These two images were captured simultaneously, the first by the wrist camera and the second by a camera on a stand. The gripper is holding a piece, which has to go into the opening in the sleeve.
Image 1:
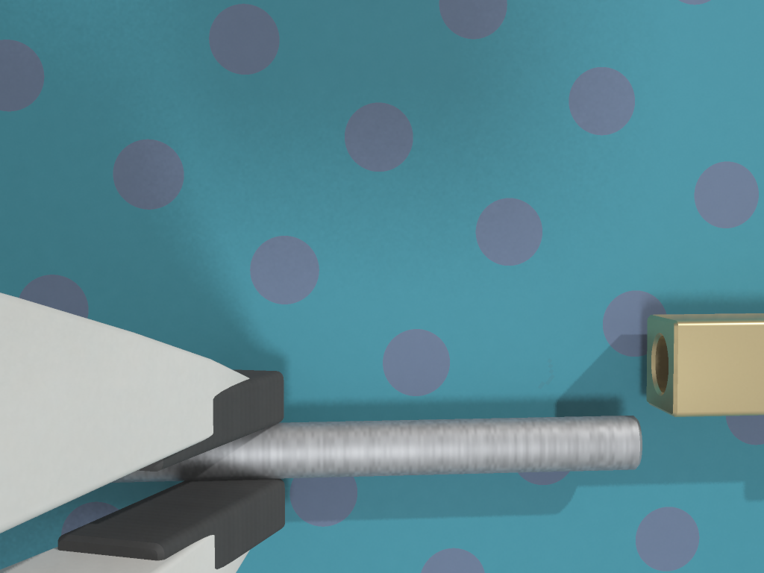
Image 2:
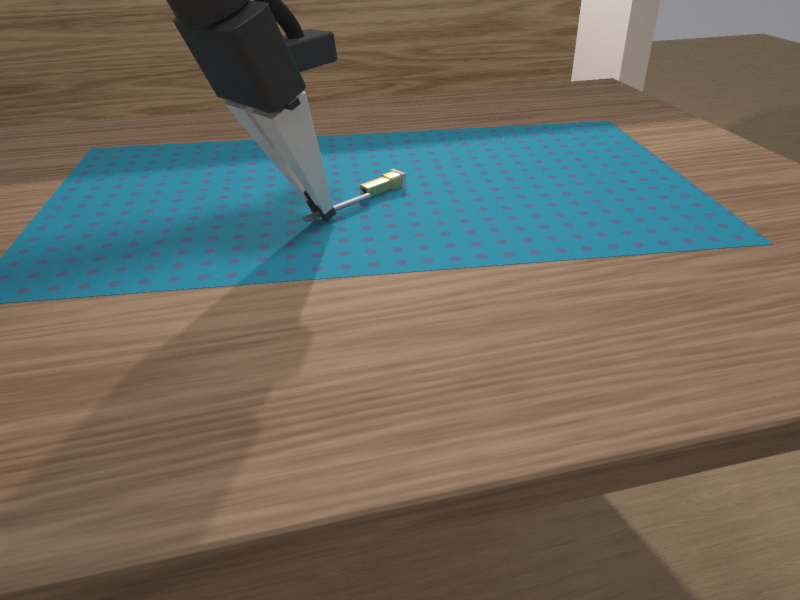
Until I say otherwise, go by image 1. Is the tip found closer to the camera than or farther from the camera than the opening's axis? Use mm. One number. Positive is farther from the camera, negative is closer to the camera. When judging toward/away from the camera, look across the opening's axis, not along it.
2.2
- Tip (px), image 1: (637, 442)
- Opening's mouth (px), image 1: (659, 364)
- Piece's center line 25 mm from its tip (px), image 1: (453, 446)
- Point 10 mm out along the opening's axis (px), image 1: (586, 365)
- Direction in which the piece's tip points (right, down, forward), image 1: [1.00, -0.01, 0.07]
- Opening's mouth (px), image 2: (364, 191)
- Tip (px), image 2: (368, 195)
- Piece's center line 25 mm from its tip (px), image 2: (348, 203)
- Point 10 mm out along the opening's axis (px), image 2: (356, 194)
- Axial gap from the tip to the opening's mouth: 2.9 mm
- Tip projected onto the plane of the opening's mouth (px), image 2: (371, 194)
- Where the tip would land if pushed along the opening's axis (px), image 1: (658, 441)
